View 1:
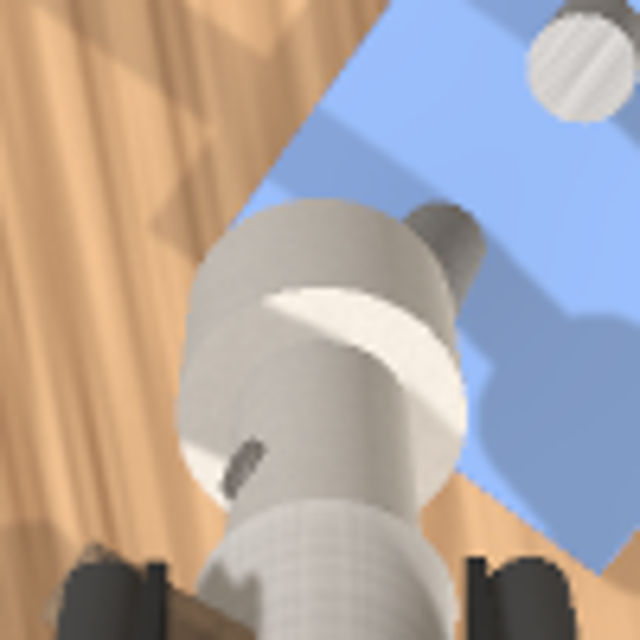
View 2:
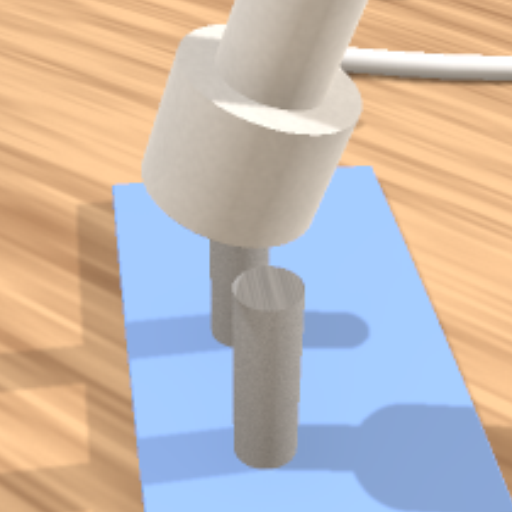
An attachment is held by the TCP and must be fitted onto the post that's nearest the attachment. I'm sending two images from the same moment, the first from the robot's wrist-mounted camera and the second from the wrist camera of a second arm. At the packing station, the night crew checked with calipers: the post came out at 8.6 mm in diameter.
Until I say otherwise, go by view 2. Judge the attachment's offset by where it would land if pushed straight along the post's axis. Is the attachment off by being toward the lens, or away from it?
Toward the lens, 1.0 mm.
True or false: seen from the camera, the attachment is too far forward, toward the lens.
True
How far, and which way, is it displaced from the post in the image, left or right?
4.7 mm left
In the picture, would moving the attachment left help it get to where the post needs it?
No
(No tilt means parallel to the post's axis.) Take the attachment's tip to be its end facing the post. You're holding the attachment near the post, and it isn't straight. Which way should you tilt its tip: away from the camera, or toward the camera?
toward
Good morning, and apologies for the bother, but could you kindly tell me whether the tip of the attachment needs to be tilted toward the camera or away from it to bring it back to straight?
Toward
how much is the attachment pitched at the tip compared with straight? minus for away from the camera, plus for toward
-3°
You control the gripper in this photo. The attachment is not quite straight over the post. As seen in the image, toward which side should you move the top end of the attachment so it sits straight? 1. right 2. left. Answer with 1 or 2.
2
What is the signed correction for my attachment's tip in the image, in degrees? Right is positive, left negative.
17°
